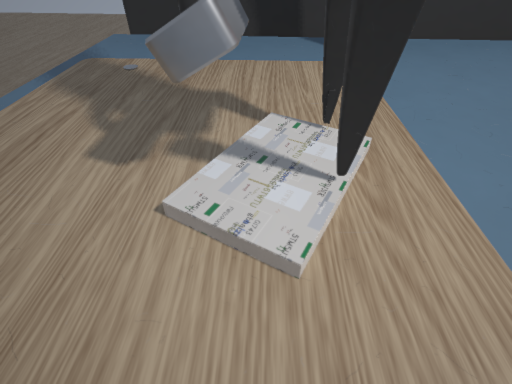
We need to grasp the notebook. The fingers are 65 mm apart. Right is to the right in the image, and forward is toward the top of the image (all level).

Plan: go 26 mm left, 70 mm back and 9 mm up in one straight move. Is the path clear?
Yes
